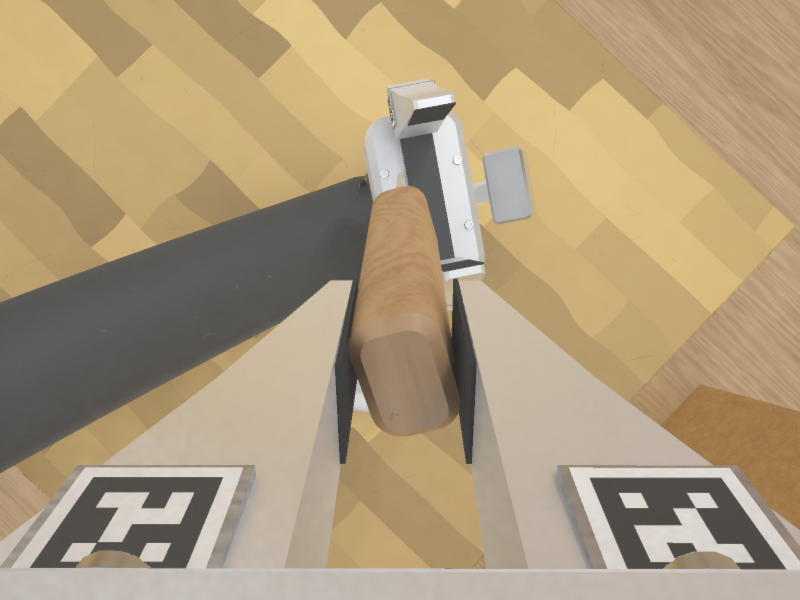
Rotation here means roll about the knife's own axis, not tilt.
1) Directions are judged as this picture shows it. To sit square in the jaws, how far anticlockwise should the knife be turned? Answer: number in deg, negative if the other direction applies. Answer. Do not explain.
-15.4

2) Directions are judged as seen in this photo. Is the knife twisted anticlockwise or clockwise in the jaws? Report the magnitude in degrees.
anticlockwise, 15.4°

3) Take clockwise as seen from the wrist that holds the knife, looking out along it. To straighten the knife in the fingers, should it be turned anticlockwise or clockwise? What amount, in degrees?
clockwise, 15.4°

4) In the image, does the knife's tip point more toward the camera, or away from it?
away

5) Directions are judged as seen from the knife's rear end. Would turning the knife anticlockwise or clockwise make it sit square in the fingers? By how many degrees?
clockwise, 15.4°
